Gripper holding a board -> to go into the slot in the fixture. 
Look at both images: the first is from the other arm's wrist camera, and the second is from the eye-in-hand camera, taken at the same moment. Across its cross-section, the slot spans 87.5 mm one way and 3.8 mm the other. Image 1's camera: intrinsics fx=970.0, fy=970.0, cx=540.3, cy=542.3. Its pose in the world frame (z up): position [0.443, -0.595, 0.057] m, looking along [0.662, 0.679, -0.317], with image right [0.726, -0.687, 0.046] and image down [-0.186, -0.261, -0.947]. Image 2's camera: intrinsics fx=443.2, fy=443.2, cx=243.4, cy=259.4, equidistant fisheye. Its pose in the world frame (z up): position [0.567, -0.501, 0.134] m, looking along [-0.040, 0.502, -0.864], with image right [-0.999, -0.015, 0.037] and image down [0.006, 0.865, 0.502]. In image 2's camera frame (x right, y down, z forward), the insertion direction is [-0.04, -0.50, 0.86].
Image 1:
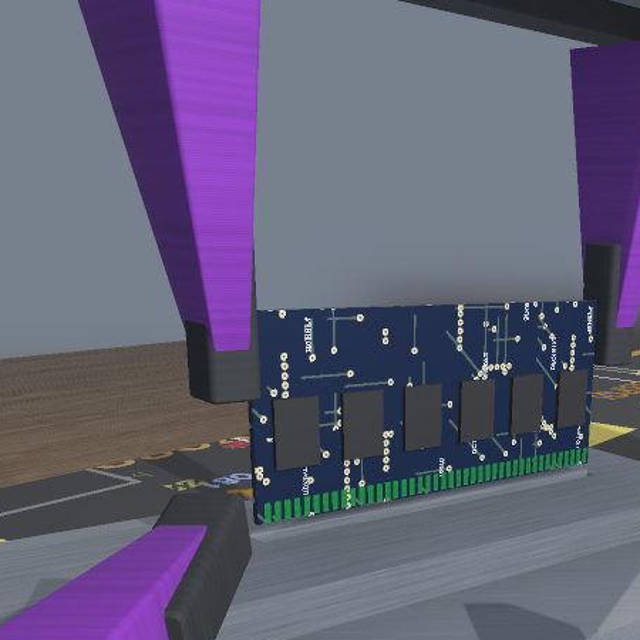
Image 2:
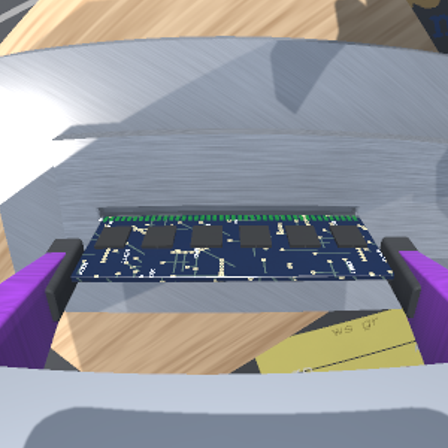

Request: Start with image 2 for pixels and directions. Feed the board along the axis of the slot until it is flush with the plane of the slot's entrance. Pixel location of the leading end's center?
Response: [231, 214]

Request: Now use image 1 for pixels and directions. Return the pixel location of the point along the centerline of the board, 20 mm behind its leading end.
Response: [444, 394]

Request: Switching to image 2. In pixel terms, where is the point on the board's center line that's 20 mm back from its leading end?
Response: [232, 246]

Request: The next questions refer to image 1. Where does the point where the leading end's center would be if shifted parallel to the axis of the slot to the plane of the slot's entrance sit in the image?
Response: [443, 500]

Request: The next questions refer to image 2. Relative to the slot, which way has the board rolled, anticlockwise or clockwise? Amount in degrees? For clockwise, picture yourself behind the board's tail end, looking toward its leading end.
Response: 0°

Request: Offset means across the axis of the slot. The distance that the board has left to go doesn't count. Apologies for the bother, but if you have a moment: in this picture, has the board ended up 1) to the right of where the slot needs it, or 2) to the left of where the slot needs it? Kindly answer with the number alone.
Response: 1

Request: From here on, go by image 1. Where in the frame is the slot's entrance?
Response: [449, 500]

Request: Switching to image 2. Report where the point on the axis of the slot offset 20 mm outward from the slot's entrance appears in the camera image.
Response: [227, 240]

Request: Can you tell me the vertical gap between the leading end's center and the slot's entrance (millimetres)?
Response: 2

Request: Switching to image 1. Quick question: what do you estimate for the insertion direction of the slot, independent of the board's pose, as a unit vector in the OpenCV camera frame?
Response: [-0.05, 0.95, 0.32]

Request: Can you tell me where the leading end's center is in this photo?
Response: [443, 489]

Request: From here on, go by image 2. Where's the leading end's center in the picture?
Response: [231, 217]

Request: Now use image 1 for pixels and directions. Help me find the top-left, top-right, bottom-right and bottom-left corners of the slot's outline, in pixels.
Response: [253, 535], [587, 469], [598, 473], [264, 540]

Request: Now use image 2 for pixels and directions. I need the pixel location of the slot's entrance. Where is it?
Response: [227, 212]
